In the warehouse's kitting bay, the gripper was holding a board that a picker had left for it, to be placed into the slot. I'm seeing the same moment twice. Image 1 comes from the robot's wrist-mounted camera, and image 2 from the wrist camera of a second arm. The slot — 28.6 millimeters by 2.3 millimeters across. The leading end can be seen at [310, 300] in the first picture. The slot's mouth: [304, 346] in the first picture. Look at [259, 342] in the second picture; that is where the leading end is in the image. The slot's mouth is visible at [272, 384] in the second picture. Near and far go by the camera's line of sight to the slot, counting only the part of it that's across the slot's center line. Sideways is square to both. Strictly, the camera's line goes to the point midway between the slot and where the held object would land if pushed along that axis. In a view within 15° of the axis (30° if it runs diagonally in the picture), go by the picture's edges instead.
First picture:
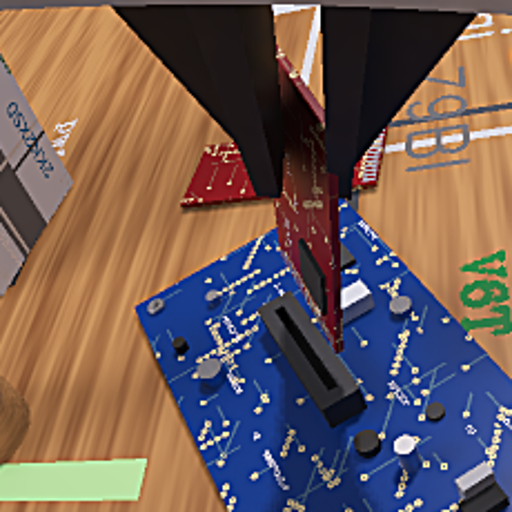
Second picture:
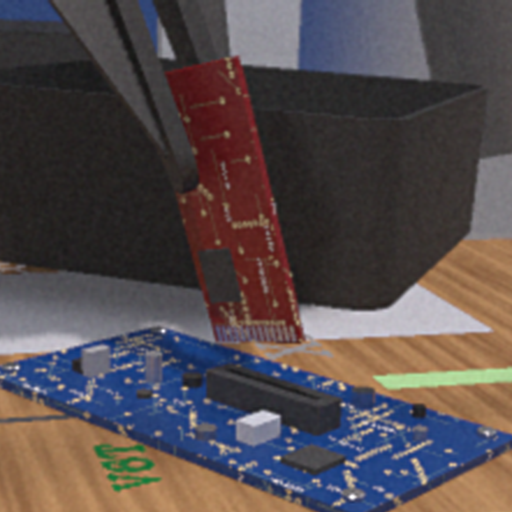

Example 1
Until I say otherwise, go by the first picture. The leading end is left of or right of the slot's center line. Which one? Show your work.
Leading end at [310, 300], slot at [304, 346]
Gap along the axis ≈ 11.1 mm
Pushed straight in, it lands at [325, 335]
Its miss has a component of 23.6 px right
Scale that way ≈ 4.66 px/mm
Offset = 23.6 / 4.66 = 5.1 mm
So: right

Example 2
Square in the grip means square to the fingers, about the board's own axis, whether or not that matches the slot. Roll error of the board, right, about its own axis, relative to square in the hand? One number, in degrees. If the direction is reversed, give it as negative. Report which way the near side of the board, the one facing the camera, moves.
+27

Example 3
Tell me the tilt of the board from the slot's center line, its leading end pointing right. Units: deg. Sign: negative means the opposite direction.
-10

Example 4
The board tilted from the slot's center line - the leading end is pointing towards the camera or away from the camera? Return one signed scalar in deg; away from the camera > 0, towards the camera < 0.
+13
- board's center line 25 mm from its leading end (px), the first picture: [303, 221]
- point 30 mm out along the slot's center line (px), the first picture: [258, 246]
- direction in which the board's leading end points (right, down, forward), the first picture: [-0.01, 0.60, 0.80]
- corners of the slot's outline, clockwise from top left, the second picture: [224, 370], [231, 368], [323, 398], [317, 400]
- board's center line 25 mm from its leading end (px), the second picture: [231, 232]
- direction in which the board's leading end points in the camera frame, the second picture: [0.23, 0.88, 0.41]
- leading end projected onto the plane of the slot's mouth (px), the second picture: [257, 388]

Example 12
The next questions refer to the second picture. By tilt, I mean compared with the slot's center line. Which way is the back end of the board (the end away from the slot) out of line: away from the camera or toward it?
Away from the camera

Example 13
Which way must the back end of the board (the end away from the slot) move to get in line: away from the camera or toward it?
Toward it
